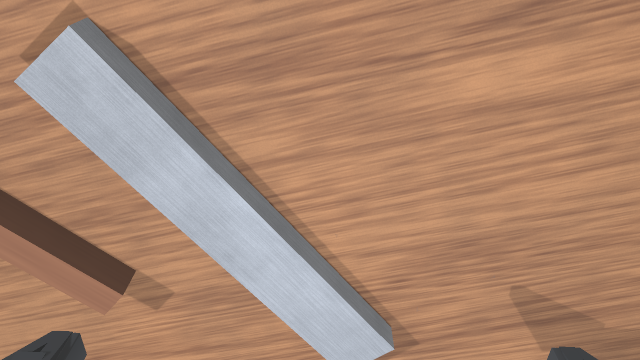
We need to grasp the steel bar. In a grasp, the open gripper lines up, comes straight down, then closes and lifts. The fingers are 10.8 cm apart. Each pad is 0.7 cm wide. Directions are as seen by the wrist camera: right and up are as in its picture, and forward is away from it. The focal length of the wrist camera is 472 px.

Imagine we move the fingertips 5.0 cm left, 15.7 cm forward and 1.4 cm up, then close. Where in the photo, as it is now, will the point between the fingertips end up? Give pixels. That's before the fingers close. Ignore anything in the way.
(229, 225)

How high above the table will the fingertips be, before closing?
0.9 cm

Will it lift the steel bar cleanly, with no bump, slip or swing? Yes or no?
No
